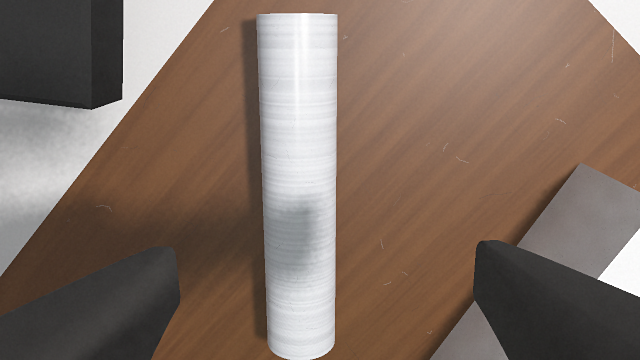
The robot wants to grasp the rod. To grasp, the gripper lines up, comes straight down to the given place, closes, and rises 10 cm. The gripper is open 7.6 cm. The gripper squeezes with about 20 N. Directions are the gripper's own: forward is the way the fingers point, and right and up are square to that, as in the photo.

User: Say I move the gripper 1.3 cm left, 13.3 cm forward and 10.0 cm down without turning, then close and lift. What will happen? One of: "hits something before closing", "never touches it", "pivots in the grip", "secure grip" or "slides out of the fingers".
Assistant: secure grip

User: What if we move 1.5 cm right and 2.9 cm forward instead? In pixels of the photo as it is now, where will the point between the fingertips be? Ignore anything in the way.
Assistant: (371, 228)

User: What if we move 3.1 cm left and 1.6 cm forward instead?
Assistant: (218, 249)

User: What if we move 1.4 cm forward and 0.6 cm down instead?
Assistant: (325, 269)

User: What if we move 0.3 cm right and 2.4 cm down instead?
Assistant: (339, 353)

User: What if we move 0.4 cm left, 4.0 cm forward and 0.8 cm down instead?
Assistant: (313, 238)

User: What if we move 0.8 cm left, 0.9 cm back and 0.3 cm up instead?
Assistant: (290, 277)
